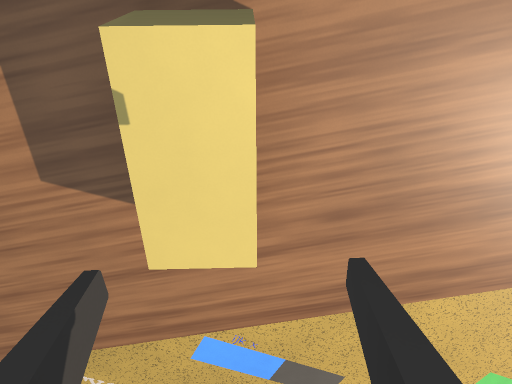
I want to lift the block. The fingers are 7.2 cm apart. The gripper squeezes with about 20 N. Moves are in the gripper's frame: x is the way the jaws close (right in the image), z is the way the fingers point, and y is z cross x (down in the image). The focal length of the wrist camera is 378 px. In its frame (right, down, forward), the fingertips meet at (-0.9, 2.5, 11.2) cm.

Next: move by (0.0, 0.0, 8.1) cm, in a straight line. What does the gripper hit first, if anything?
The block
